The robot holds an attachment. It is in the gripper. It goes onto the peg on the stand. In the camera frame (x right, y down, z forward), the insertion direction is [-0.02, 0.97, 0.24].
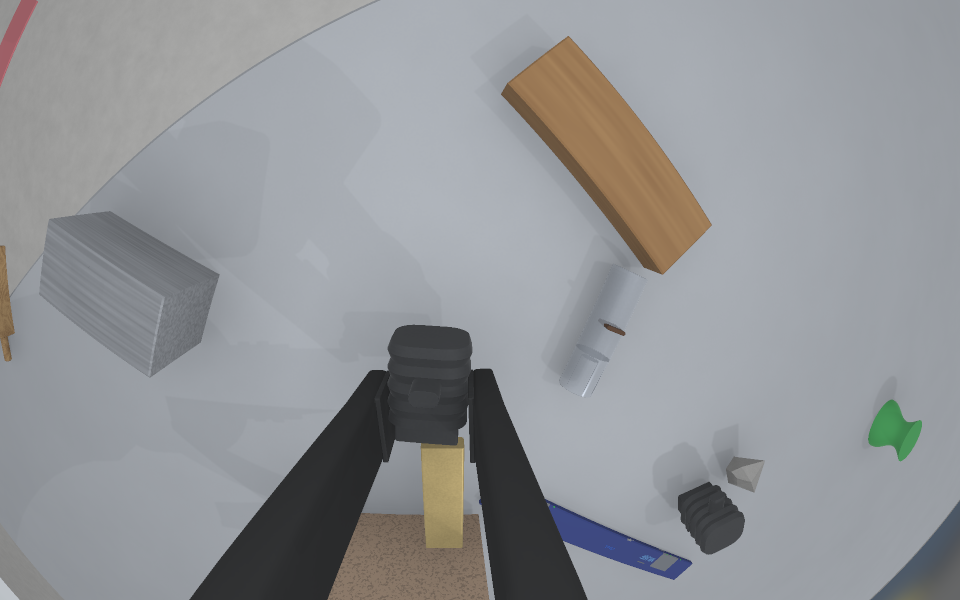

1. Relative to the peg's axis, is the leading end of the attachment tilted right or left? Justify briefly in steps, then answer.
Leading end at (427, 434)
30 mm back along its center line: (430, 348)
If it were straight, that would be at (425, 348)
The difference has a component of 5.0 px right
At about 3.35 px/mm, that's 5.0 / 3.35 = 1.5 mm
Its back end leans asin(1.5 / 30) = 3° that way, so its leading end points left
Answer: left
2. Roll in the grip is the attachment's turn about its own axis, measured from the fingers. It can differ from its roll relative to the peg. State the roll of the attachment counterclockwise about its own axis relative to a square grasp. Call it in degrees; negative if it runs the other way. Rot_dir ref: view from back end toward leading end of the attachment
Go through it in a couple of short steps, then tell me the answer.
Across its leading end, its midline runs from (397, 431) to (457, 436)
Square in the fingers, that would run from (397, 431) to (457, 436)
So it's rolled about 0°
Answer: 0
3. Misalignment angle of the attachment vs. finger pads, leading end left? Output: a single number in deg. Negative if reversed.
+5
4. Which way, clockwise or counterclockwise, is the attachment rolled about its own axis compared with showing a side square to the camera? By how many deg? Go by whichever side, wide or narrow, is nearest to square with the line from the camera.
4 degrees clockwise
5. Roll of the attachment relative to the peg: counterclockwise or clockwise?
clockwise
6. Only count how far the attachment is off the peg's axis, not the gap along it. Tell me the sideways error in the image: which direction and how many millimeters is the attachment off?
Left, 4.9 mm
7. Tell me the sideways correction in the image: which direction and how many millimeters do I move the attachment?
Right, 4.9 mm
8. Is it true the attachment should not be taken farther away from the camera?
No
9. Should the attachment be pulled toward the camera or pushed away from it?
pushed
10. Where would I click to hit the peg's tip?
(442, 442)
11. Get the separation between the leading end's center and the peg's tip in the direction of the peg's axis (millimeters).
7.5
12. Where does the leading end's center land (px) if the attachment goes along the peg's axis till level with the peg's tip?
(428, 452)
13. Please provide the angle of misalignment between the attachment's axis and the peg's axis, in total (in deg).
3
